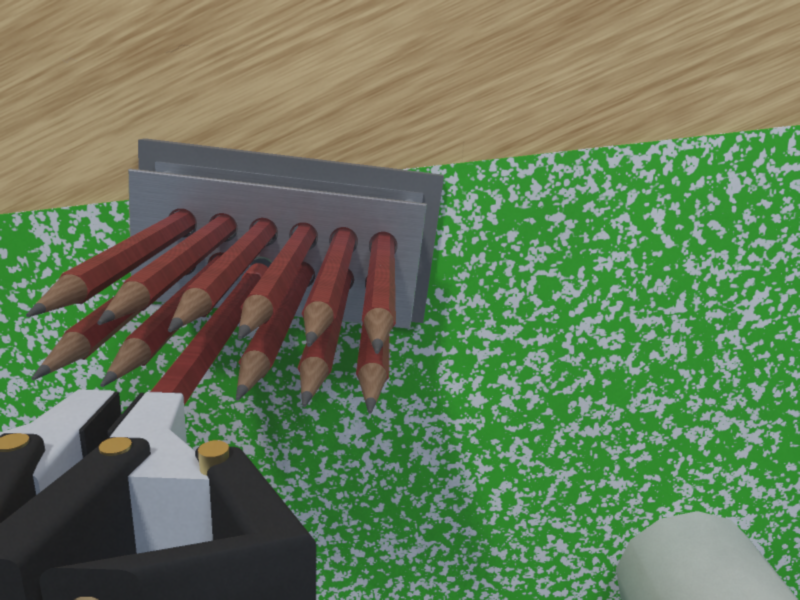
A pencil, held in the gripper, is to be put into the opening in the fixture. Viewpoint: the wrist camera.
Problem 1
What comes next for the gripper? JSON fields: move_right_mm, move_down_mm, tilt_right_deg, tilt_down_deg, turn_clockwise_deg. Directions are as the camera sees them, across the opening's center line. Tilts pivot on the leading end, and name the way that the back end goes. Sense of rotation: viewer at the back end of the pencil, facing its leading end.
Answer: {"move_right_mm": 0.0, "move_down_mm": -0.3, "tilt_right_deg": 0, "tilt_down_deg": 0, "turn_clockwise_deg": 0}
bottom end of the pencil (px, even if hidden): [259, 273]
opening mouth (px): [261, 270]
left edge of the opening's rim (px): [249, 270]
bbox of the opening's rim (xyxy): [249, 258, 273, 282]
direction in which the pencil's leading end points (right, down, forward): [-0.02, -0.32, 0.95]
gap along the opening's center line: 3.6 mm
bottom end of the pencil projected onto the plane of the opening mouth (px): [261, 271]
